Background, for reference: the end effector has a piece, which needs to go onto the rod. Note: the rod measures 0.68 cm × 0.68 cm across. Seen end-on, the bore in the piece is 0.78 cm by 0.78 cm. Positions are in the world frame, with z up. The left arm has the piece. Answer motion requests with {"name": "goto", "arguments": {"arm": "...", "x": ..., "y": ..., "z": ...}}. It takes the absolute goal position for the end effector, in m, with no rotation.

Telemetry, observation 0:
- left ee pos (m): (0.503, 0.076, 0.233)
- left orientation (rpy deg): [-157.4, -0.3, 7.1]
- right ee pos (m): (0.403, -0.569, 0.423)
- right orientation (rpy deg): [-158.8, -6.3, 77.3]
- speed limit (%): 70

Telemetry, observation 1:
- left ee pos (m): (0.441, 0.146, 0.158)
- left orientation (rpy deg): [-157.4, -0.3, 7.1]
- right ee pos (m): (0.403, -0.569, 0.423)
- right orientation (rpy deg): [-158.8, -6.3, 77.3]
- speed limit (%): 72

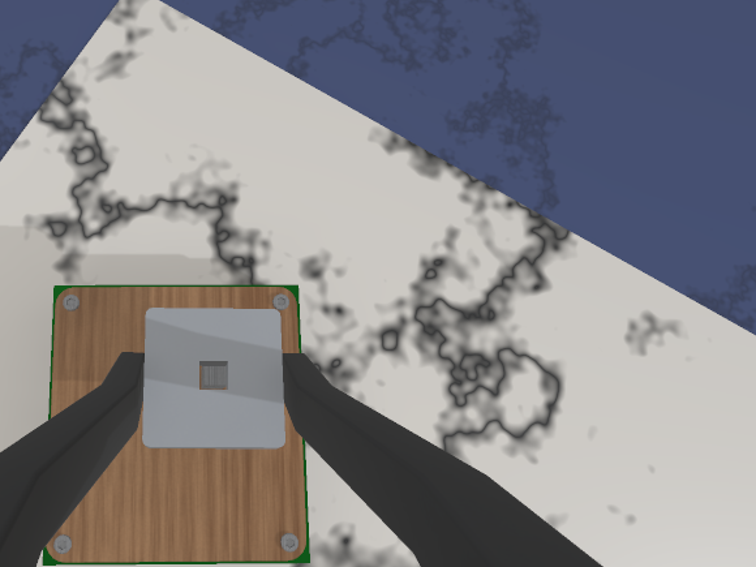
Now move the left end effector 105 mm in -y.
{"name": "goto", "arguments": {"arm": "left", "x": 0.441, "y": 0.041, "z": 0.158}}

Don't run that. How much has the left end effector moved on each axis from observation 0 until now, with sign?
(-0.062, 0.070, -0.075)
